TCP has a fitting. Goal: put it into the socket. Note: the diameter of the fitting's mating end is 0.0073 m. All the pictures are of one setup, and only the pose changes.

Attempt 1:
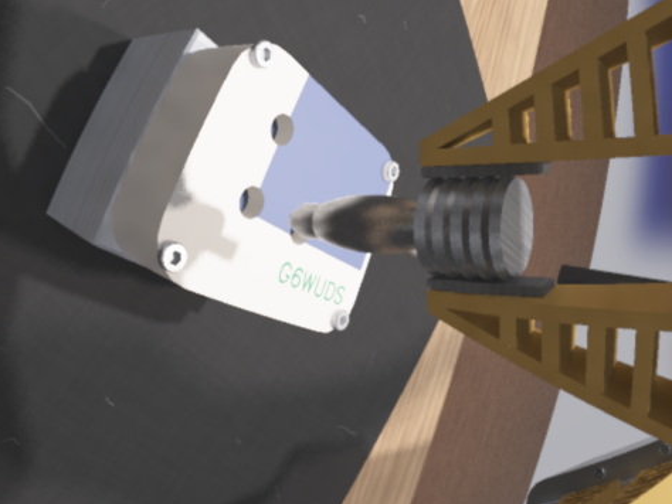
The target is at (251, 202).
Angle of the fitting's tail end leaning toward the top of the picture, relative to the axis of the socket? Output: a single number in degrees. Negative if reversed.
8
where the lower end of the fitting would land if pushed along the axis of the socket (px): (236, 205)

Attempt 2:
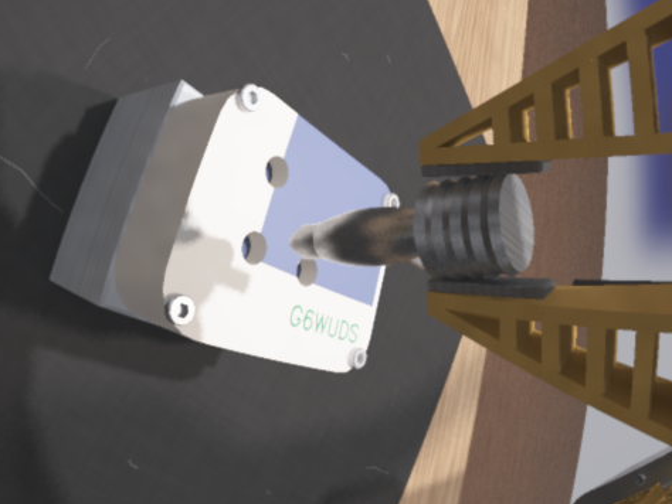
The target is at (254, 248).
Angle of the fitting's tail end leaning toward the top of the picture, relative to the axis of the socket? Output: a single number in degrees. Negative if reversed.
7
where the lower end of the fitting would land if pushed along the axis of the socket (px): (242, 237)

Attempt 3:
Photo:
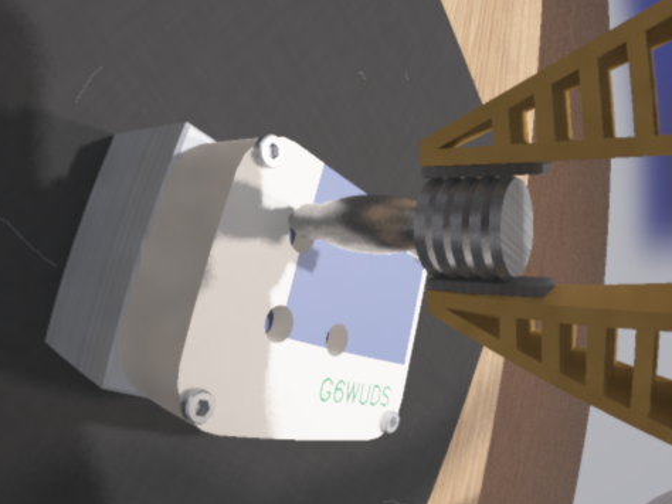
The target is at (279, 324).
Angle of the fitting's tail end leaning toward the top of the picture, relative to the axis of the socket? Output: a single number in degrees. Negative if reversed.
0
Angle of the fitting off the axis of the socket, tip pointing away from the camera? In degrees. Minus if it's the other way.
0
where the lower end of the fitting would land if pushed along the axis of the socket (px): (293, 220)

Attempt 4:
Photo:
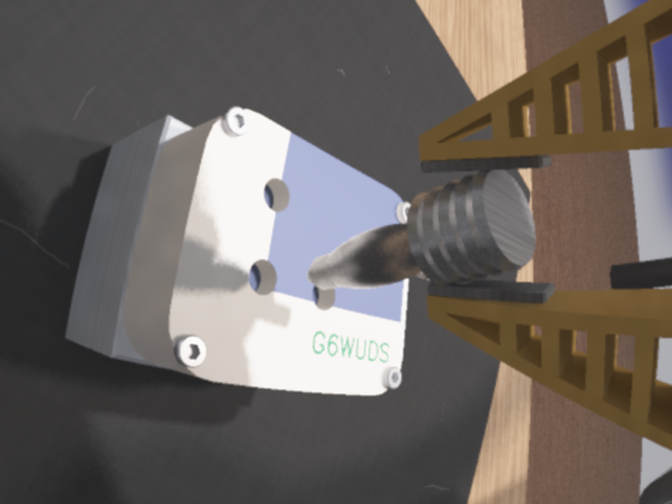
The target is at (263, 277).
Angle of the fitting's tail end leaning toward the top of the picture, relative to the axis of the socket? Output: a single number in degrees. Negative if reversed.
9
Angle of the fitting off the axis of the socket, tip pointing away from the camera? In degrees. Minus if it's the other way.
4
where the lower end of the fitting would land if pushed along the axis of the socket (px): (276, 277)

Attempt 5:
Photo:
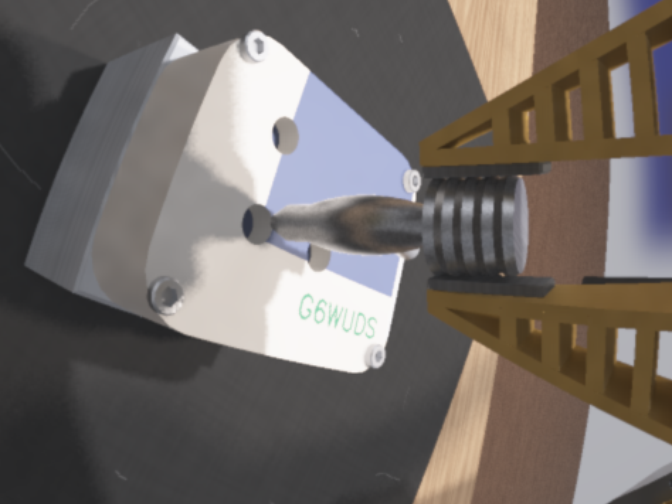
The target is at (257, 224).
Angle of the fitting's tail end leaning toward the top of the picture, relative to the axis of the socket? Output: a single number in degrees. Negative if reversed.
1
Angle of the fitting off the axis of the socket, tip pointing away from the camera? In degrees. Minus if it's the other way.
-10
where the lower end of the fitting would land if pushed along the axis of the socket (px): (268, 222)

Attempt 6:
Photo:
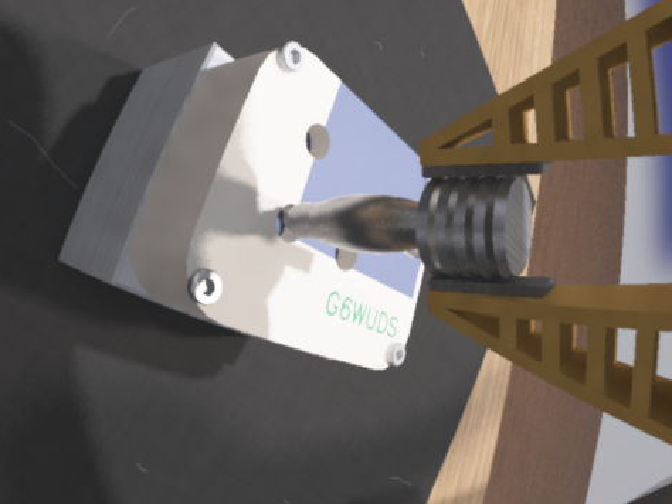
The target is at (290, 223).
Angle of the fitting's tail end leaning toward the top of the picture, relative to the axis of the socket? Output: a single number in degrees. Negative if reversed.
0
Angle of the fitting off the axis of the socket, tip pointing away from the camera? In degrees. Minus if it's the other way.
-4
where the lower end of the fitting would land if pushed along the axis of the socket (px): (284, 219)

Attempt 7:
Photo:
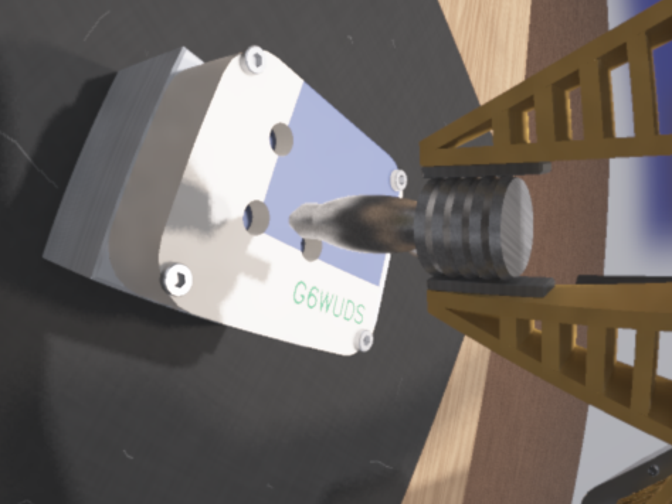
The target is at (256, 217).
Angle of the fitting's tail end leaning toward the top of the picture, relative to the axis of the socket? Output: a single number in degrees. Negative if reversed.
0
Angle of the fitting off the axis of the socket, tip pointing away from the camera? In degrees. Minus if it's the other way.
0
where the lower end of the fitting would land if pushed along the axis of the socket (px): (256, 217)

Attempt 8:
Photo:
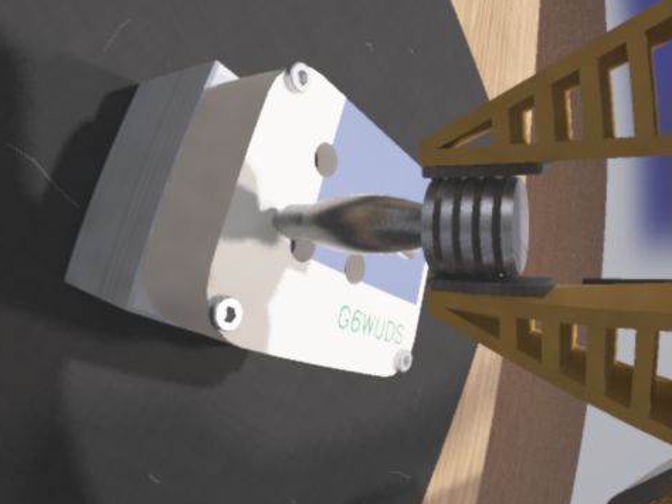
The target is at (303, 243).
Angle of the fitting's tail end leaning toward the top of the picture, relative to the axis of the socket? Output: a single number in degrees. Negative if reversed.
1
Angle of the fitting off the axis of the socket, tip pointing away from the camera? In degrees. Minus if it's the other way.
-8
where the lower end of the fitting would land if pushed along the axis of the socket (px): (275, 221)
